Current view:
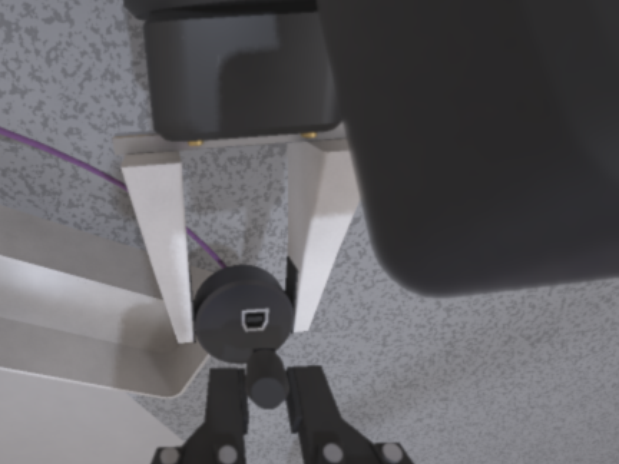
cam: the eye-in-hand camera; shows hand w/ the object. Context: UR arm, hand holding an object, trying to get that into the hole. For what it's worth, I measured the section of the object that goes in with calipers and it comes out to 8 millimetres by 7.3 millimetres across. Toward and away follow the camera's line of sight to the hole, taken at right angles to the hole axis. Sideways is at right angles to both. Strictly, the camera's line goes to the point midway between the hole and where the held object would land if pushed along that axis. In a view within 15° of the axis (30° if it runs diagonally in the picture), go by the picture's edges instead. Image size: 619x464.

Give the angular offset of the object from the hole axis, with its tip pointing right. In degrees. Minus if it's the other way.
3
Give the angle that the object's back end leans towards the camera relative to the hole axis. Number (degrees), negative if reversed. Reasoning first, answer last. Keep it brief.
Tip at (263, 357)
30 mm back along its center line: (266, 385)
If it were straight, that would be at (286, 419)
The difference has a component of 31.5 px closer to the camera
At about 2.46 px/mm, that's 31.5 / 2.46 = 12.8 mm
Its back end leans asin(12.8 / 30) = 25° that way, so its tip points farther from the camera
=> 25
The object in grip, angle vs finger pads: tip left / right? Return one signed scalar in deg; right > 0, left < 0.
6
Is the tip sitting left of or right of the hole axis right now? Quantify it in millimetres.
Left, 1.9 mm
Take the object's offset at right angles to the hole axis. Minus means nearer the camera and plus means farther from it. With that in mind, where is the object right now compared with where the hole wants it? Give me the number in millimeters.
+2.7 mm
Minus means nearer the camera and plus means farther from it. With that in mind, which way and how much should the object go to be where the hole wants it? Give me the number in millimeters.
-2.7 mm
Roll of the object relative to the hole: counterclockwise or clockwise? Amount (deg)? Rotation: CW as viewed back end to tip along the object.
Counterclockwise, 1°
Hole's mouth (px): (254, 320)
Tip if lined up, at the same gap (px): (266, 350)
